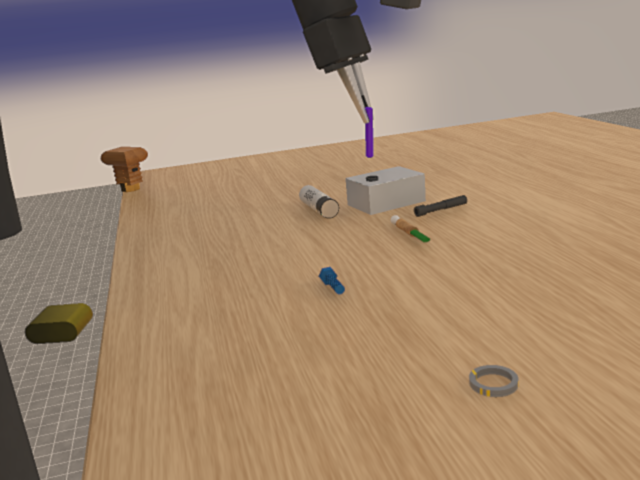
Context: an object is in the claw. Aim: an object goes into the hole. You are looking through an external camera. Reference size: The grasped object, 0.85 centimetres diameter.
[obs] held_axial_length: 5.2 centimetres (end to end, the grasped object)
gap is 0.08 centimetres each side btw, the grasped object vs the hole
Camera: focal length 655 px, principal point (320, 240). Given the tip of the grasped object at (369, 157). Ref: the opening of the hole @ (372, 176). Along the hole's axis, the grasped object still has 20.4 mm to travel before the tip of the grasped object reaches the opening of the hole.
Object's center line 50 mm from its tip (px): (368, 109)
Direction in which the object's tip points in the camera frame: [0.05, 0.94, 0.35]
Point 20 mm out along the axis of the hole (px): (370, 158)
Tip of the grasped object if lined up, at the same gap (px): (370, 158)
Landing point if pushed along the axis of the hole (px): (370, 176)
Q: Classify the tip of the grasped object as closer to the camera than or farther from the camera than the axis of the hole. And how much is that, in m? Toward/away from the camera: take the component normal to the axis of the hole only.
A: Unclear from this view: somewhere between 0.0100 m closer and 0.0080 m farther. I'd look again from closer, or from another side.
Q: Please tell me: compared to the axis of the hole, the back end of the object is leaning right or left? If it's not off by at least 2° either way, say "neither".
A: Right
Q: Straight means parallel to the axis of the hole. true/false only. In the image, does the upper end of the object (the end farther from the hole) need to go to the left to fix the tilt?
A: true
